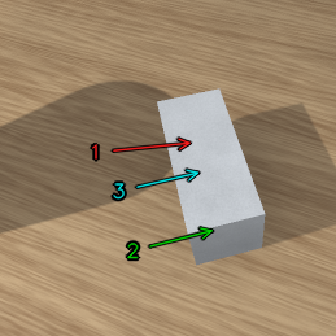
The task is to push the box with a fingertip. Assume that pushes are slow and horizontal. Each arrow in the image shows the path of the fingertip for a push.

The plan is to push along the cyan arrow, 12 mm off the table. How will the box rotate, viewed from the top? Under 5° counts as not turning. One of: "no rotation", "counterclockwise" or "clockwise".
clockwise
